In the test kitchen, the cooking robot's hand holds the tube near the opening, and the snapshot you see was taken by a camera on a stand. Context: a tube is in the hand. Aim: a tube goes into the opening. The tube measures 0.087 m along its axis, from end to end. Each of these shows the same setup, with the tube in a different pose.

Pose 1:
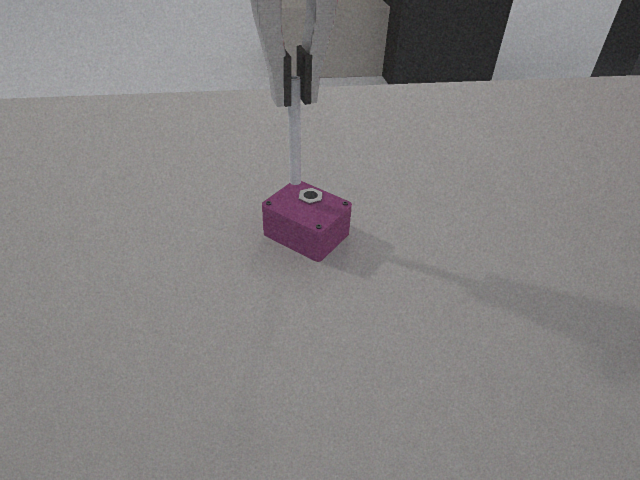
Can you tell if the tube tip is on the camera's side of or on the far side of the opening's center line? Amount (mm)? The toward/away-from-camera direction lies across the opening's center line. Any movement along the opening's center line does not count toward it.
camera's side, 4 mm
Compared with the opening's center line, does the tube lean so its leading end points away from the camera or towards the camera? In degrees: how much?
towards, 2°
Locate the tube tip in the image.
(295, 181)
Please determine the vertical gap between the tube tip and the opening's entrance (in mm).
16 mm

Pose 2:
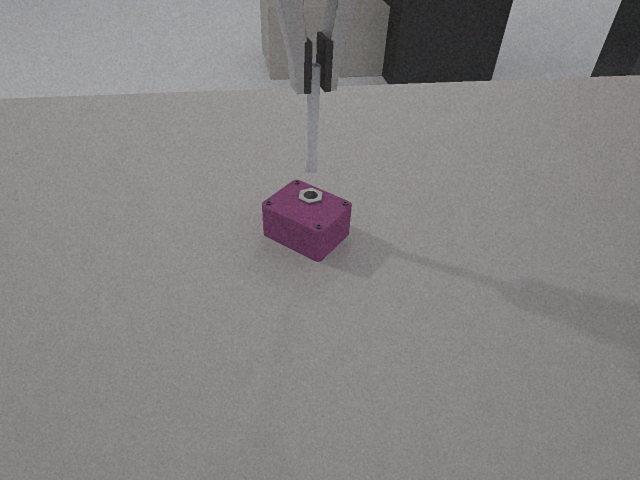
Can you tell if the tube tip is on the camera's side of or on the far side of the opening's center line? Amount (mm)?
0 mm
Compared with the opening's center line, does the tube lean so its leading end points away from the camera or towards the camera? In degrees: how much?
0°
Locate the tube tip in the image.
(311, 170)
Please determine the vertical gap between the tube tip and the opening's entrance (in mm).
25 mm

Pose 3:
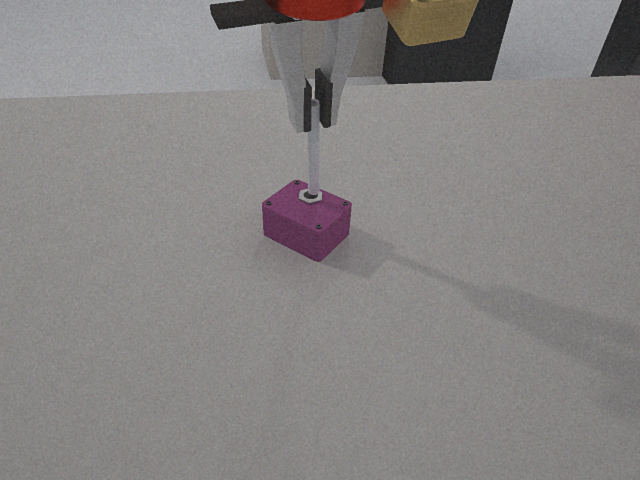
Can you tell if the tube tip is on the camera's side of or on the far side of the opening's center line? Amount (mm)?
camera's side, 4 mm
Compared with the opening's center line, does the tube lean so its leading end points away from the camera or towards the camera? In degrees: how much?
away, 10°
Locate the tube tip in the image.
(313, 191)
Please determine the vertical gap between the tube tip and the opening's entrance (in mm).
7 mm

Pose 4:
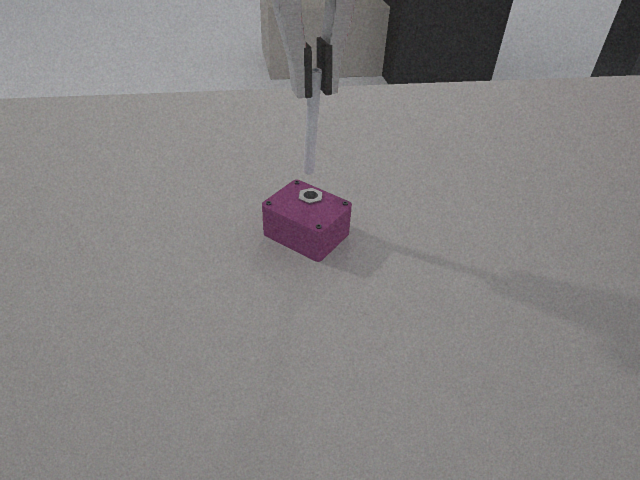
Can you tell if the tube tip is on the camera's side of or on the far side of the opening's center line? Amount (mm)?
far side, 7 mm
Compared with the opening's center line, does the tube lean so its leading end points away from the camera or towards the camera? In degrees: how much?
away, 1°
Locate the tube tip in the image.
(308, 171)
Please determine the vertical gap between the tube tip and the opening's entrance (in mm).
19 mm

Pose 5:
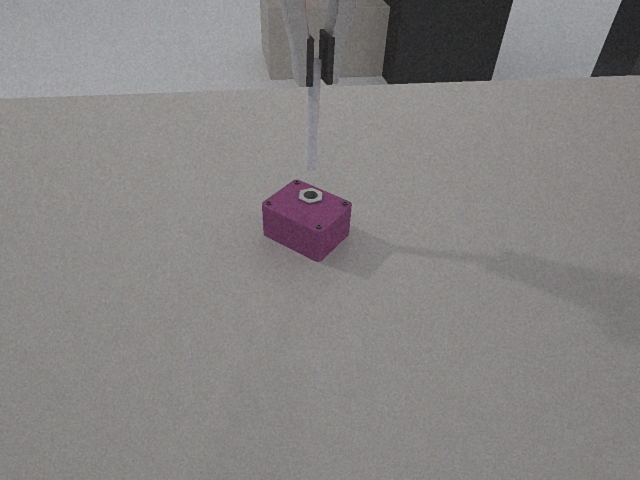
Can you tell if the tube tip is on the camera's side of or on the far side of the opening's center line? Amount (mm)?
far side, 4 mm
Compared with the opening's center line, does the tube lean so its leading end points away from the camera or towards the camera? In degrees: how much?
towards, 20°
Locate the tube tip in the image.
(310, 169)
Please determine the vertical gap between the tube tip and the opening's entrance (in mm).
23 mm

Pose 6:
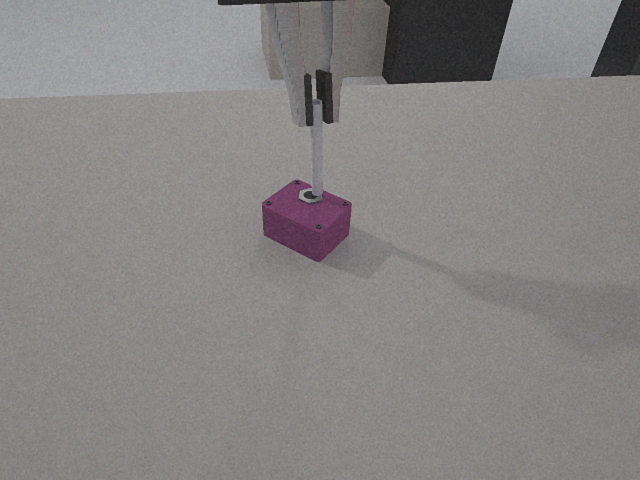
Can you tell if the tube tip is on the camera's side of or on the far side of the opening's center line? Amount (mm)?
far side, 2 mm
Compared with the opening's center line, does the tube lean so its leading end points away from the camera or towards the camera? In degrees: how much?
away, 7°
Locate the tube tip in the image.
(317, 192)
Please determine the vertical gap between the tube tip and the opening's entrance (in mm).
2 mm
